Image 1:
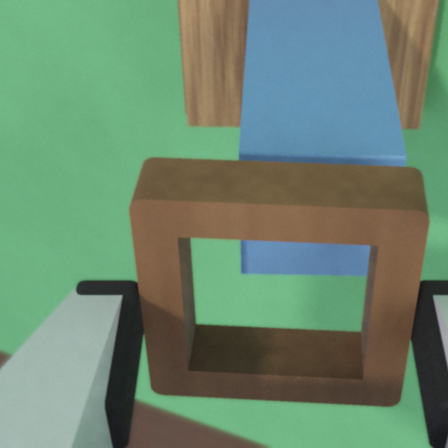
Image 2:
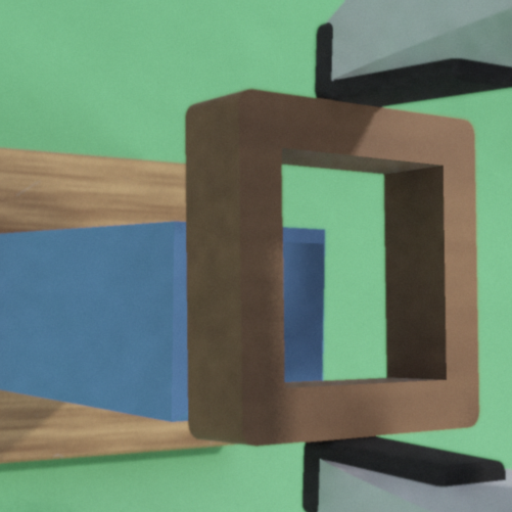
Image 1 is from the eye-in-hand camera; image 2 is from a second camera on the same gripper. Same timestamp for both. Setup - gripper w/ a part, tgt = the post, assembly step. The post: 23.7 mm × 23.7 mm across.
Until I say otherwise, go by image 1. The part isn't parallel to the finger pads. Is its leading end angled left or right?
Right
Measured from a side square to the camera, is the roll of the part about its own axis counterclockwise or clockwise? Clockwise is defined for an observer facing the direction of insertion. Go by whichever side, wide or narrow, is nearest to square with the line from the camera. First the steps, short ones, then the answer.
Across its leading end, its midline runs from (152, 260) to (408, 271)
Square to the camera, that would run from (151, 257) to (408, 275)
So it's rolled about 2° counterclockwise
Answer: Counterclockwise
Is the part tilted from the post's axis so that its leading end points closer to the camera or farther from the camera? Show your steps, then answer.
If it were straight, the part would be seen about 44° from end-on
It's seen about 42° from end-on
Its tail end leans 44 - 42 = 2° closer to the camera, so its leading end points farther from the camera
Answer: Farther
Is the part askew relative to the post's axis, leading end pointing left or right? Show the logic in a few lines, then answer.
Leading end at (279, 266)
10 mm back along its center line: (275, 316)
If it were straight, that would be at (279, 318)
The difference has a component of 3.1 px left
At about 7.6 px/mm, that's 3.1 / 7.6 = 0.4 mm
Its tail end leans asin(0.4 / 10) = 2° that way, so its leading end points right
Answer: Right
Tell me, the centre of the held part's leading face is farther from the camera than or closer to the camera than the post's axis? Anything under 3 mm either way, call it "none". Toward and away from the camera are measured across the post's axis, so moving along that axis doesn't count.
none
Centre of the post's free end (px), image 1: (318, 227)
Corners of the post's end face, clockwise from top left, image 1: (252, 173), (392, 175), (379, 275), (253, 273)
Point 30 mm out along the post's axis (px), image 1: (326, 389)
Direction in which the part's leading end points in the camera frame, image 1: [0.06, -0.62, 0.78]
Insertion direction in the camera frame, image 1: [0.02, -0.65, 0.76]
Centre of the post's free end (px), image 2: (262, 321)
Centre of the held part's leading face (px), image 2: (309, 273)
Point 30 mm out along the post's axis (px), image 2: (451, 331)
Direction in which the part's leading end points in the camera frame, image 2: [-0.57, 0.02, 0.82]
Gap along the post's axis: 8.6 mm
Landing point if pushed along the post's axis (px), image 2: (263, 274)
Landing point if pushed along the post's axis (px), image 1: (279, 226)
